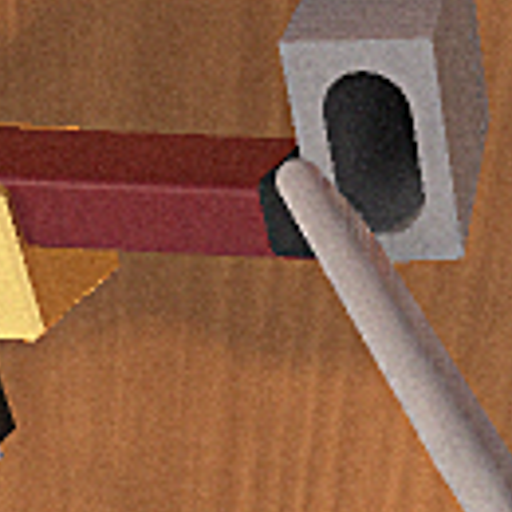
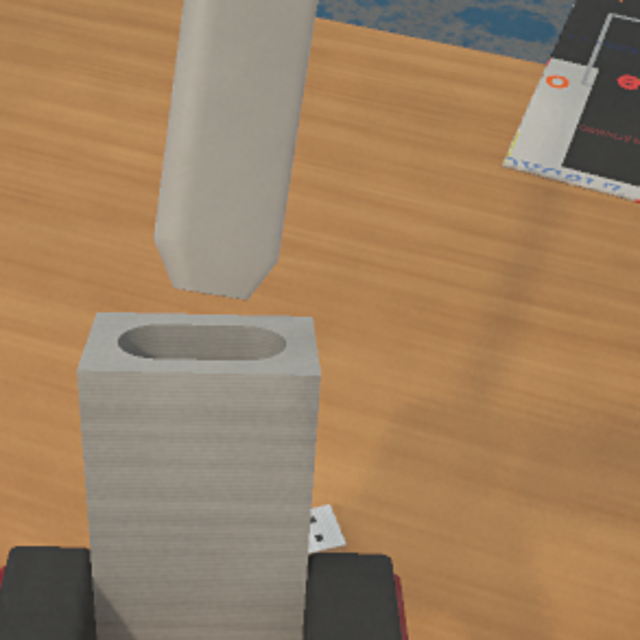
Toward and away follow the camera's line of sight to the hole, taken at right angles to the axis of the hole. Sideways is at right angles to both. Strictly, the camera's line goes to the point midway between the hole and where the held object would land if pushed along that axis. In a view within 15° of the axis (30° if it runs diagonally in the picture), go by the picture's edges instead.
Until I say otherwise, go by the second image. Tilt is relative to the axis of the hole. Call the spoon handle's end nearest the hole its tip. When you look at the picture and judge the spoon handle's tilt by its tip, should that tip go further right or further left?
The tip should go further right.
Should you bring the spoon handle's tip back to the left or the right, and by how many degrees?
The right, 8°
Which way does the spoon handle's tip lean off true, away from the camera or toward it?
Toward
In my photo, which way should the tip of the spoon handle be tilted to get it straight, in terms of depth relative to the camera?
Away from the camera
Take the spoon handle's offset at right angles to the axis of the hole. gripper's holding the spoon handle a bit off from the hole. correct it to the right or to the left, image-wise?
to the left
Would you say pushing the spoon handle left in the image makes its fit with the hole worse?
No
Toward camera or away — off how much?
5.4 mm toward the camera.
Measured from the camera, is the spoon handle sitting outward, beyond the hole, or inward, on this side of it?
Inward
